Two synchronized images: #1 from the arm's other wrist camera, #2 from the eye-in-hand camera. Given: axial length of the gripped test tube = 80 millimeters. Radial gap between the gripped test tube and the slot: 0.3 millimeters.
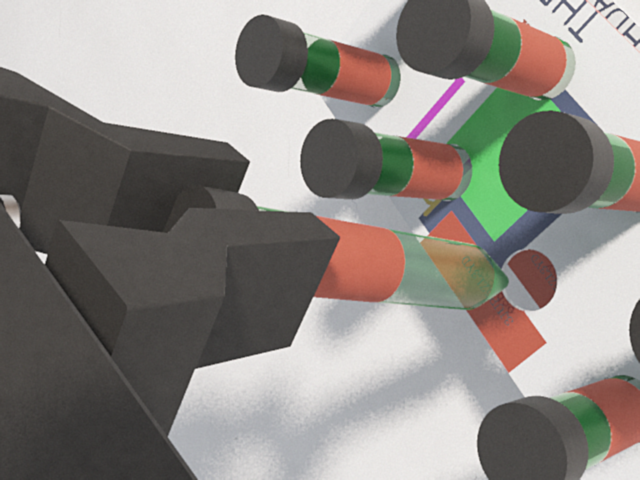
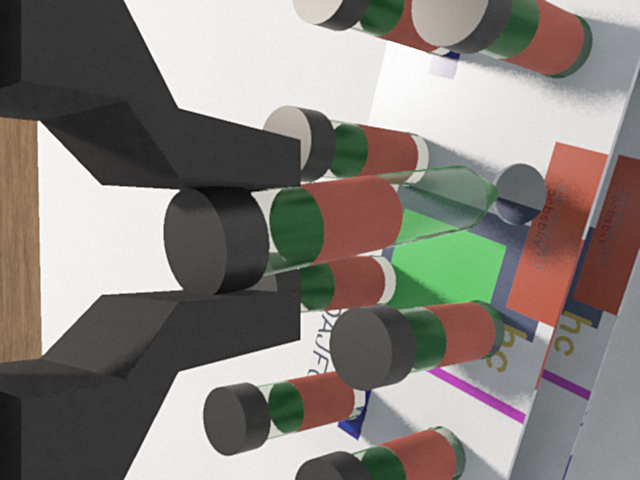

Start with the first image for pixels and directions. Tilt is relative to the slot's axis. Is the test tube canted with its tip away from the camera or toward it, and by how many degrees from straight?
Tip toward the camera, 5°

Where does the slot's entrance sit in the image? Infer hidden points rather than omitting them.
[528, 280]

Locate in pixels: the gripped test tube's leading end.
[502, 281]

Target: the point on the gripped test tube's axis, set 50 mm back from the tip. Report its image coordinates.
[336, 259]

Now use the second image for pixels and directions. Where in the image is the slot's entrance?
[517, 193]

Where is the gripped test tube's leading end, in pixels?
[492, 192]

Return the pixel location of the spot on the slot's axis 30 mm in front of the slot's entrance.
[445, 187]

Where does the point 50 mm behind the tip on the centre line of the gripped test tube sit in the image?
[335, 219]

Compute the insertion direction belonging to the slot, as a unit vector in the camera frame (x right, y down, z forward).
[0.69, 0.00, 0.72]

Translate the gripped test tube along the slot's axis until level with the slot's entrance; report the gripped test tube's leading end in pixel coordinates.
[517, 194]

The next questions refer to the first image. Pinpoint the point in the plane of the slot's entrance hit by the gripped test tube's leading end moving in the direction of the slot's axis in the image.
[527, 279]

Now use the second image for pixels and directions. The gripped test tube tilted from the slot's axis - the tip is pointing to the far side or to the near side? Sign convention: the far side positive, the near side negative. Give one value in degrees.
-2
